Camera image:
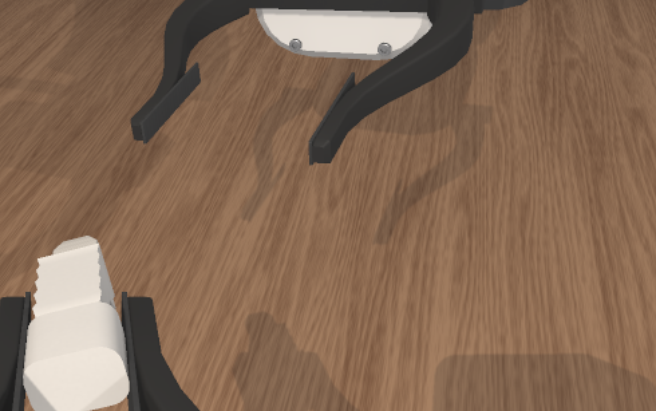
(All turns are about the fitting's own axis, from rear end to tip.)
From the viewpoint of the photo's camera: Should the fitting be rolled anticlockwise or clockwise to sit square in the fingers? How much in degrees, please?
16° clockwise
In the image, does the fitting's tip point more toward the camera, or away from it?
Away
